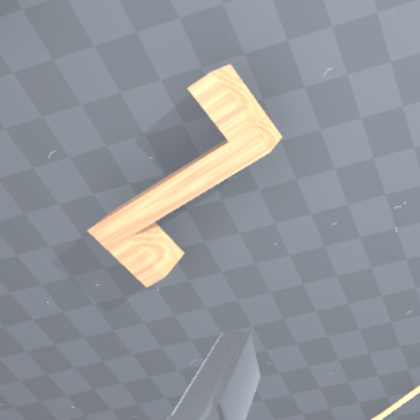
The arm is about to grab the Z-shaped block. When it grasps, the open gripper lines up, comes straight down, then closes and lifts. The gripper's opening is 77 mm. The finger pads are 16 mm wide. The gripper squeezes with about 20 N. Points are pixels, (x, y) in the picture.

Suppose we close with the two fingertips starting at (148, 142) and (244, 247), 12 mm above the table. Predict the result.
It's held firmly, and lifts cleanly.
